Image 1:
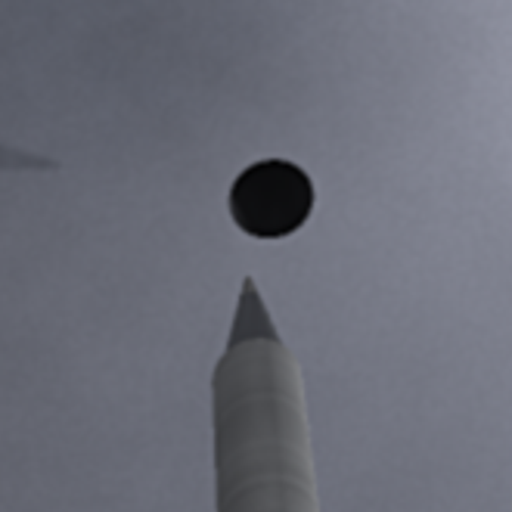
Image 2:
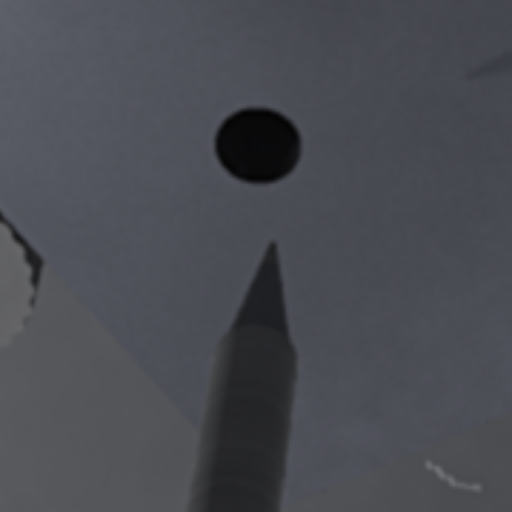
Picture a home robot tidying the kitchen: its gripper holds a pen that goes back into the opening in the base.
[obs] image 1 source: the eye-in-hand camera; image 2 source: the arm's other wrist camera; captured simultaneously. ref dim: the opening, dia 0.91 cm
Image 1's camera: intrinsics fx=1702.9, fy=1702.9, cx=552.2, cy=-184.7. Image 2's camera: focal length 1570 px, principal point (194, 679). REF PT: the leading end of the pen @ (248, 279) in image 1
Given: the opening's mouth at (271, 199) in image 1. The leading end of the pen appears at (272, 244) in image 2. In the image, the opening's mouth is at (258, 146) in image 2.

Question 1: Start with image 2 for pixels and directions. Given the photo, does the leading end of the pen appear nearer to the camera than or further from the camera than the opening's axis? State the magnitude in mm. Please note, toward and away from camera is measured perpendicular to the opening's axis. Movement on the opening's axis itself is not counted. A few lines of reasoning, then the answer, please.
Image 2: leading end at (272, 244), opening at (258, 146)
Image 1: leading end at (248, 279), opening at (271, 199)
Let g be the gap along the axis, d the offset away from image 2's camera, and s the offset to the right in image 2
s ≈ 2.6 mm
In image 2 it looks 8.5 mm out along the axis: 0.55 g + 0.83 d - 0.01 s = 8.5
In image 1 it looks 6.9 mm out along the axis: 0.39 g - 0.58 d - 0.71 s = 6.9
Solving: g = 19.0 mm, d = -2.3 mm
Answer: 2.3 mm nearer

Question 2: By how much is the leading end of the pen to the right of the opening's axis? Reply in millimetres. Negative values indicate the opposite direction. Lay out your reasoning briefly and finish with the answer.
Leading end at (272, 244), opening at (258, 146)
Gap along the axis ≈ 18.9 mm
Pushed straight in, it lands at (286, 129)
Its miss has a component of 25.6 px to the right
Scale that way ≈ 9.79 px/mm
Offset = 25.6 / 9.79 = 2.6 mm
Answer: 2.6

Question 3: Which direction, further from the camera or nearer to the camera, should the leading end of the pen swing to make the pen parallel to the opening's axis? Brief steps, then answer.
Leading end at (272, 244)
30 mm back along its center line: (241, 455)
If it were straight, that would be at (247, 468)
The difference has a component of 11.6 px nearer to the camera
At about 8.81 px/mm, that's 11.6 / 8.81 = 1.3 mm
Its tail end leans asin(1.3 / 30) = 2° that way, so its leading end points further from the camera
Answer: nearer
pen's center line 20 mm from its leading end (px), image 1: (257, 394)
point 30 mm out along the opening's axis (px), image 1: (294, 331)
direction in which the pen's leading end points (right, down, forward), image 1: [-0.21, -0.22, 0.95]
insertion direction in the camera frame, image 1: [-0.23, -0.18, 0.96]
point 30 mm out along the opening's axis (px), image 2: (232, 336)
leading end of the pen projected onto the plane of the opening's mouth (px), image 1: (238, 201)
